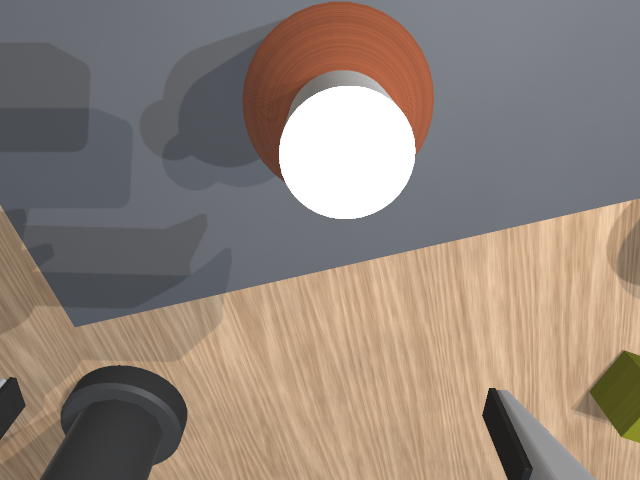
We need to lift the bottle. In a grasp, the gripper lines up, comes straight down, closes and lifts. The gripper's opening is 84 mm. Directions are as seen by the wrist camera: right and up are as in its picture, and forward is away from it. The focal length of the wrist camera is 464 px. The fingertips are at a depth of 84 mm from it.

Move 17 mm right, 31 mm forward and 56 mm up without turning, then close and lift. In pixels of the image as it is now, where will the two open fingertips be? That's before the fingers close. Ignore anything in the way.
(171, 124) and (508, 134)

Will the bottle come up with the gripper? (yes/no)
yes
